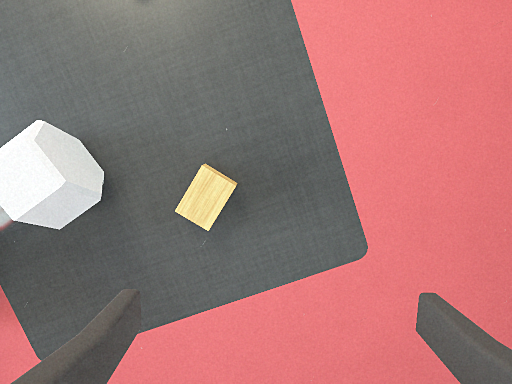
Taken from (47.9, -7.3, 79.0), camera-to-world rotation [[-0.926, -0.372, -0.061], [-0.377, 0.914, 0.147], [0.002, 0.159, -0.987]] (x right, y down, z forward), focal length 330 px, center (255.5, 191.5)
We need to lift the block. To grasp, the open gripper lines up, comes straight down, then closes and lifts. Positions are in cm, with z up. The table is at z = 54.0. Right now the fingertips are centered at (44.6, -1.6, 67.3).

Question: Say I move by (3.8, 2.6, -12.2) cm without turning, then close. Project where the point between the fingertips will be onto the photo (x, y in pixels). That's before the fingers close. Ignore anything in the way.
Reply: (208, 239)

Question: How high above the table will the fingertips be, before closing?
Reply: 1.1 cm

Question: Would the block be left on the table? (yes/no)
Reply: yes
